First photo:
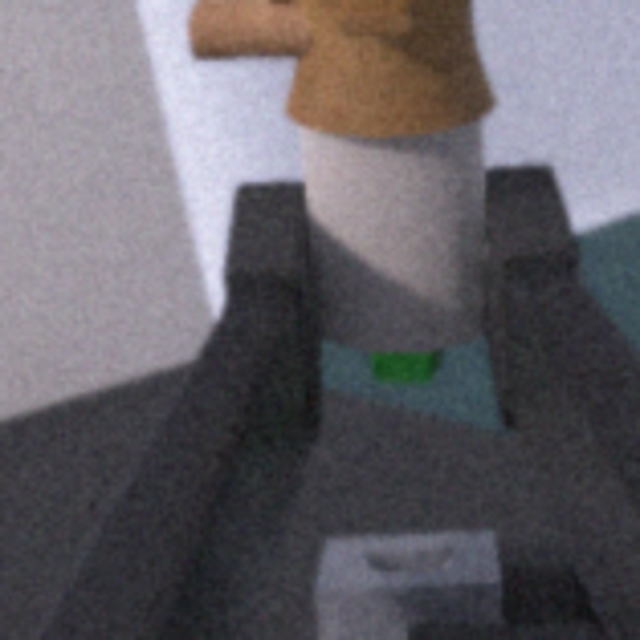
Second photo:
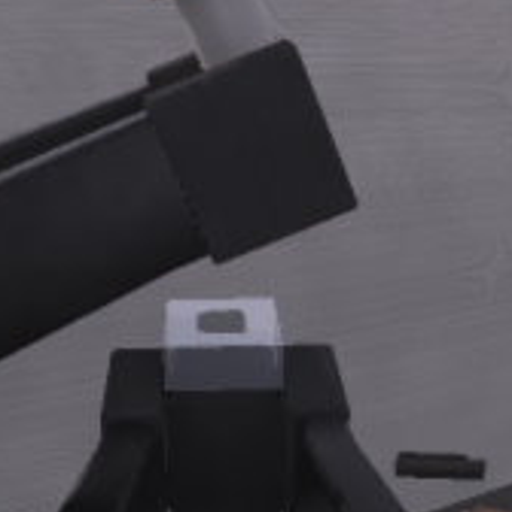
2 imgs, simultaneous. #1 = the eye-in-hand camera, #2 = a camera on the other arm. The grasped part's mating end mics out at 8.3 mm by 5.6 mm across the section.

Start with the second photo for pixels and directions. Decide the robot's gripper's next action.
Tilt the grasped part's tail end 21° right, pivoting on its tip. Turn it 4° counterclockwise, as seen from its tail end. Move the grasped part 10.6 mm left. Then push it straight in.

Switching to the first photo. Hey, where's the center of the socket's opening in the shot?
(409, 559)

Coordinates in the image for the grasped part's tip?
(405, 369)

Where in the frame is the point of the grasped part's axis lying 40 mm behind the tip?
(385, 32)

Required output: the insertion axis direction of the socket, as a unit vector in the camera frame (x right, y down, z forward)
[0.06, 1.00, 0.03]

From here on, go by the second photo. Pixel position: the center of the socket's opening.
(221, 321)

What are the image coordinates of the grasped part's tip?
(296, 192)

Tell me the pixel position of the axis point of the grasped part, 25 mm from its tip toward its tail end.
(227, 25)

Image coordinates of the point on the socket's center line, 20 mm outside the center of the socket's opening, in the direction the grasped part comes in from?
(219, 185)

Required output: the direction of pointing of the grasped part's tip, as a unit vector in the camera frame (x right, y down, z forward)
[0.39, 0.86, 0.32]

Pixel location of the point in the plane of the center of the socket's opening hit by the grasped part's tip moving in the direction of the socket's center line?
(296, 320)

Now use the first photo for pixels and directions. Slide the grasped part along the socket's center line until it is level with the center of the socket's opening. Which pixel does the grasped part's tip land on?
(414, 527)
